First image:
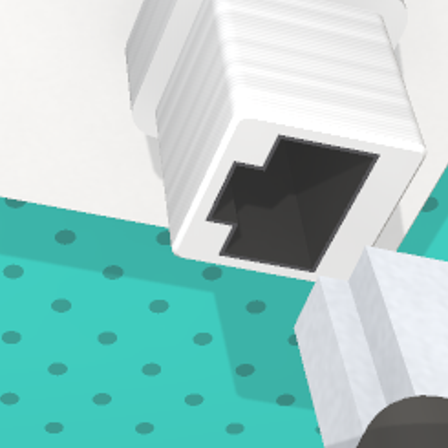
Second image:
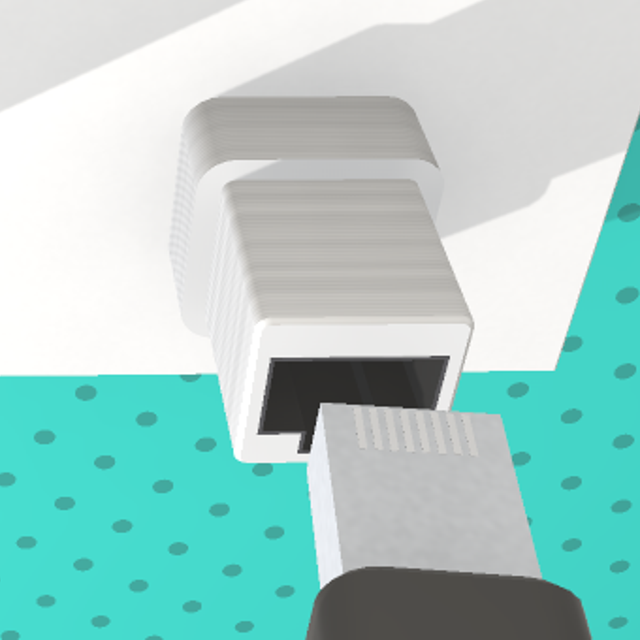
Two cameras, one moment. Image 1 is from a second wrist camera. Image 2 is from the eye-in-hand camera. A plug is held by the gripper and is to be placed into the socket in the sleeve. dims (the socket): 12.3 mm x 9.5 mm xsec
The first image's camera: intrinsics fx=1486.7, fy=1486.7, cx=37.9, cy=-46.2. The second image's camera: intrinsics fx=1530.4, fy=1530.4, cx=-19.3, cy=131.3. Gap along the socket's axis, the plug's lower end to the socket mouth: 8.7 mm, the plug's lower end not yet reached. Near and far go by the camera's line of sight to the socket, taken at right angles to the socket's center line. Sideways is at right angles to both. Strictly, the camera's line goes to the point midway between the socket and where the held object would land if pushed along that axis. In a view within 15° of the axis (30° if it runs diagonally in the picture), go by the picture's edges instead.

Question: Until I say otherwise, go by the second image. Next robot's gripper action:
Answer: Tilt the plug's back end 6° right, pivoting on its leading end. Move the plug 2.3 mm left and 4.4 mm farther from the camera. Then guide it straight in.
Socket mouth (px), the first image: [296, 206]
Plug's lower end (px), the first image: [377, 312]
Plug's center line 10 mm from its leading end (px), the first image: [413, 421]
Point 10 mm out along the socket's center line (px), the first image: [319, 309]
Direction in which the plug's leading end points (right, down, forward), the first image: [-0.03, -0.50, 0.87]
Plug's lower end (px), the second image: [400, 439]
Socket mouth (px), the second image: [351, 395]
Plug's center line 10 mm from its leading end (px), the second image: [423, 563]
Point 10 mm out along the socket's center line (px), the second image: [384, 503]
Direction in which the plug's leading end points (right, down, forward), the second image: [0.08, -0.60, 0.80]
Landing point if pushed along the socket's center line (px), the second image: [370, 347]
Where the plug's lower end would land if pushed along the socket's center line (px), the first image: [354, 223]

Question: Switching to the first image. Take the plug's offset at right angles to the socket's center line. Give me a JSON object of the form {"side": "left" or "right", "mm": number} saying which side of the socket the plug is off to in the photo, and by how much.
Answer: {"side": "right", "mm": 3.9}

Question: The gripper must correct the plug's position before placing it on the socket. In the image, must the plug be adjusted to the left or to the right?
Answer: To the left

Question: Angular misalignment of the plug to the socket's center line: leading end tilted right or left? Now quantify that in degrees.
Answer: 3° left

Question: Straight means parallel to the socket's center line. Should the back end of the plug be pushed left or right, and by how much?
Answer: Left, 3°
